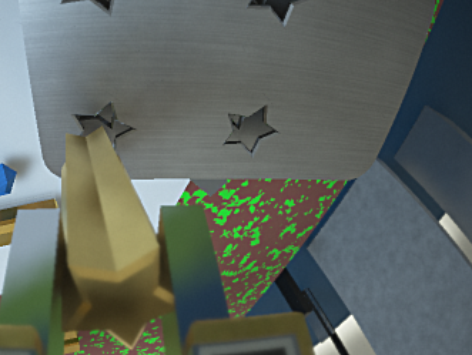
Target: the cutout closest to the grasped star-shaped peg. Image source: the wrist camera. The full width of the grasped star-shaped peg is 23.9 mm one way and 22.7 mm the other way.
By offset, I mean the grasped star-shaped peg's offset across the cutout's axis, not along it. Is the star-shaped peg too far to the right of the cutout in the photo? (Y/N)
N
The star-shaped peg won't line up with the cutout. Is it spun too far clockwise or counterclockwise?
It's spun 11° too far clockwise.
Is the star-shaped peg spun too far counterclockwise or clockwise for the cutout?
Clockwise
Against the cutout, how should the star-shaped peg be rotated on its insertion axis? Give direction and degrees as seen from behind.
Anticlockwise 11°
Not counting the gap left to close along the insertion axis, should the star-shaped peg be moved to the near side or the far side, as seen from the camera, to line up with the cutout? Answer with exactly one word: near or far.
near
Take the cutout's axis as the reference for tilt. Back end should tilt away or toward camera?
away
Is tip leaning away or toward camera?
away
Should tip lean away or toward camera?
toward
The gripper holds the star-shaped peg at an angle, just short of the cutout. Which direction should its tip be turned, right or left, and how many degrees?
Right, 5 degrees
